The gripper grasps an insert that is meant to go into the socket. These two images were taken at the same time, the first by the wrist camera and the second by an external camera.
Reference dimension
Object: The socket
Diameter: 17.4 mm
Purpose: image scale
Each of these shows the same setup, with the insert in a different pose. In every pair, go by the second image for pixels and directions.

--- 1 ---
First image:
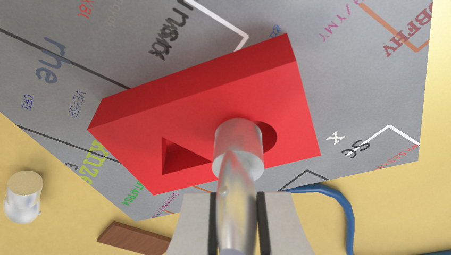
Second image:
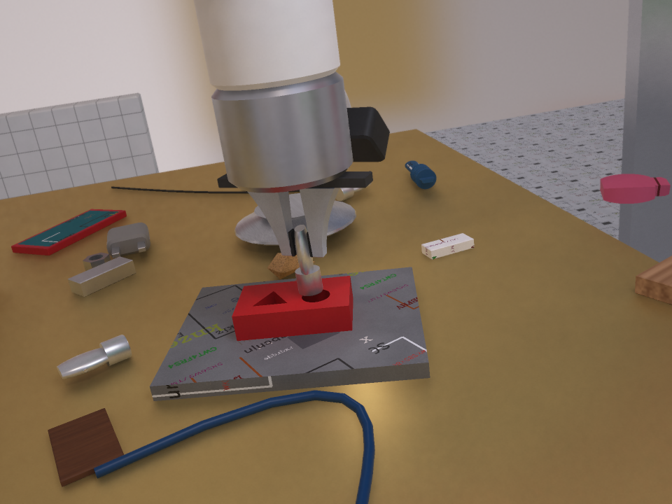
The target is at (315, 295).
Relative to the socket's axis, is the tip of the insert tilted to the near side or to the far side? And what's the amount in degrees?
Near side, 2 degrees
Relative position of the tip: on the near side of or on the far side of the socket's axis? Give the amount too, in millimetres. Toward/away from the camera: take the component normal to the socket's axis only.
Far side, 5.1 mm
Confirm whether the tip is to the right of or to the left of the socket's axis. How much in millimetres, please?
Left, 2.4 mm
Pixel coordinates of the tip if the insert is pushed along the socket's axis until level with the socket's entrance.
(311, 292)
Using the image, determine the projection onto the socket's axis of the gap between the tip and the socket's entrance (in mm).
1.1 mm

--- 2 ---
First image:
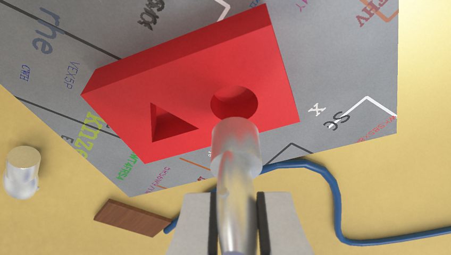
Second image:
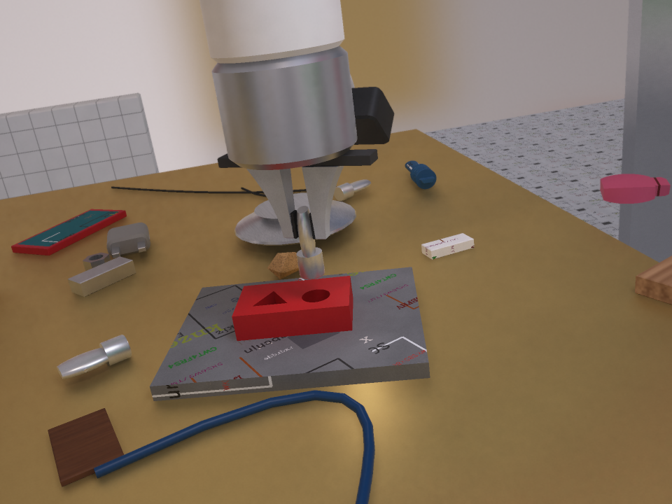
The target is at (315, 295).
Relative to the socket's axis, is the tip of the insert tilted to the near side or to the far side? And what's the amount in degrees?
0 degrees
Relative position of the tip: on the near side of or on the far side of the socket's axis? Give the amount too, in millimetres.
0.0 mm
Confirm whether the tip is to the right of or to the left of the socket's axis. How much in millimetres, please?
0.0 mm
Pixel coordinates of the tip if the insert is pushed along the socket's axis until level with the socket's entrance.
(315, 295)
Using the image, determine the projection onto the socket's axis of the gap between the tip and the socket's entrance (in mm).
14.5 mm

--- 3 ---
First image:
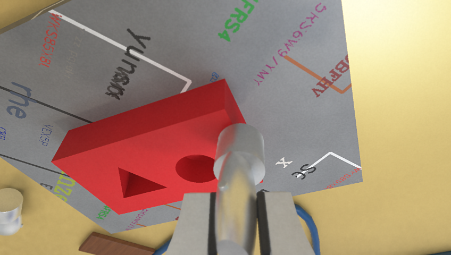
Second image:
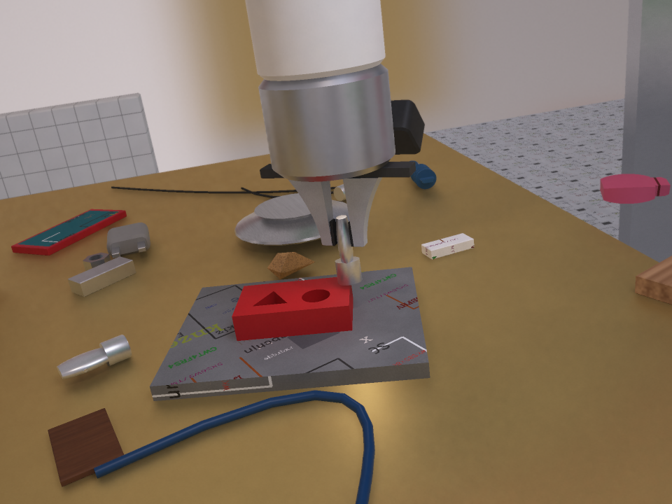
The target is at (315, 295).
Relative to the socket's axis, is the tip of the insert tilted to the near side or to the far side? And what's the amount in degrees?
Near side, 9 degrees
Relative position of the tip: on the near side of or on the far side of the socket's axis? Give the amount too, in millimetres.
Far side, 8.6 mm
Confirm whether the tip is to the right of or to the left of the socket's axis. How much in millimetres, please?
Right, 22.1 mm
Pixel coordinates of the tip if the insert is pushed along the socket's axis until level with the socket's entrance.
(350, 284)
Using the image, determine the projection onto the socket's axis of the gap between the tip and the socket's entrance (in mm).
1.9 mm

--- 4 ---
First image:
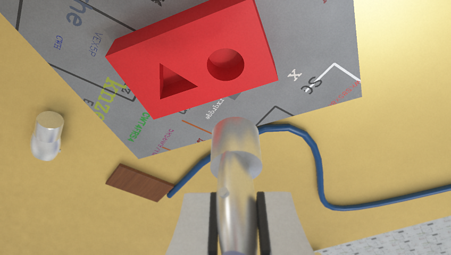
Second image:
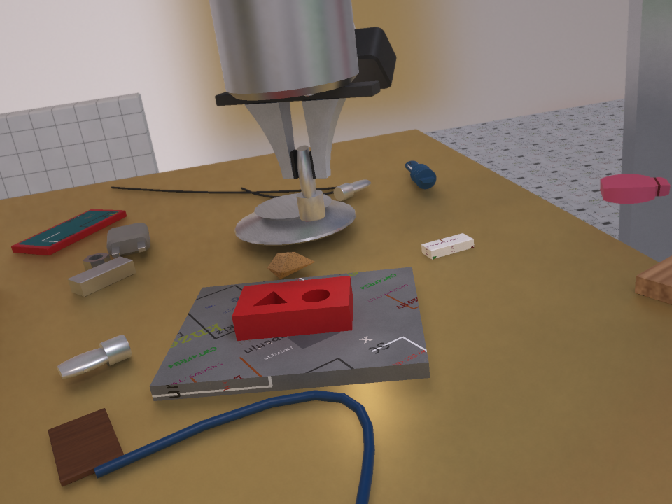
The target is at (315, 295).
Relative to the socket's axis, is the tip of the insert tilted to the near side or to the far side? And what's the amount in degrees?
0 degrees
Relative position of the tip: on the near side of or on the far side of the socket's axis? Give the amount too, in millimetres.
Far side, 2.8 mm
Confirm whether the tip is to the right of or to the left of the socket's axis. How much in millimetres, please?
Right, 5.2 mm
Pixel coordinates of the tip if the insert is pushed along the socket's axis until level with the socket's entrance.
(323, 292)
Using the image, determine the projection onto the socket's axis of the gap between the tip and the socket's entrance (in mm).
49.3 mm

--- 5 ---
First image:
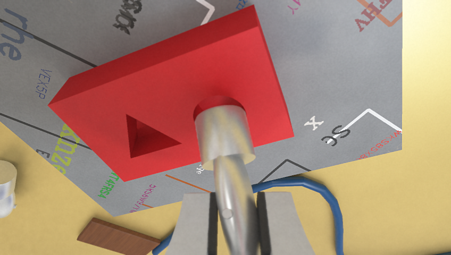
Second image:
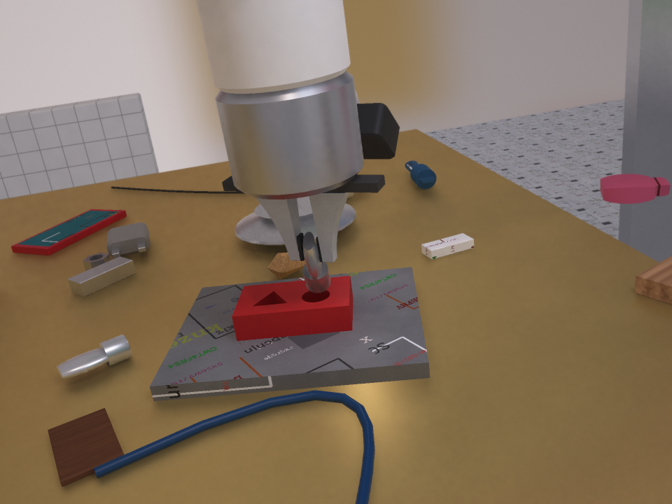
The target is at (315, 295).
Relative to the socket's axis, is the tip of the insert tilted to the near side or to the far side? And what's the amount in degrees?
Far side, 29 degrees
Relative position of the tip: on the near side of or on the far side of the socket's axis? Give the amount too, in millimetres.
Far side, 4.4 mm
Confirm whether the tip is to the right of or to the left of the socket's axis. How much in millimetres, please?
Right, 2.8 mm
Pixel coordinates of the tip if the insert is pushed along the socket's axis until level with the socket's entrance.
(319, 291)
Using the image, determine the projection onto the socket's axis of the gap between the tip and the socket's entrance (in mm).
5.9 mm
